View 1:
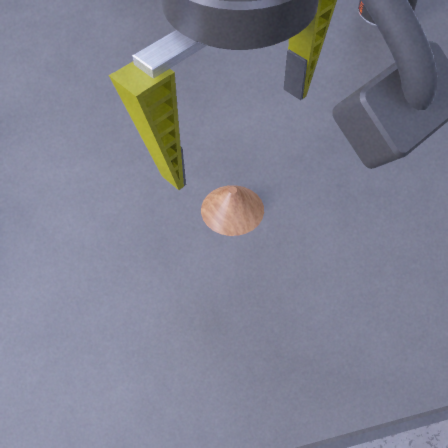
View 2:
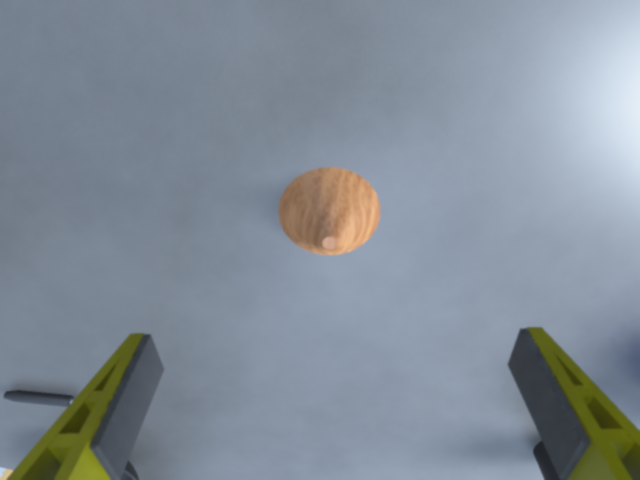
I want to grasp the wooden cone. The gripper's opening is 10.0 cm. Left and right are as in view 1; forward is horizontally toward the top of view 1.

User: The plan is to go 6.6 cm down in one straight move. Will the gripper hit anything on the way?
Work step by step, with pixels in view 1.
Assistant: Path of the gripper's tip: (238, 134) to (237, 199)
Height above the table: 8.3 cm to 1.7 cm
Nothing is in the way.
Answer: No
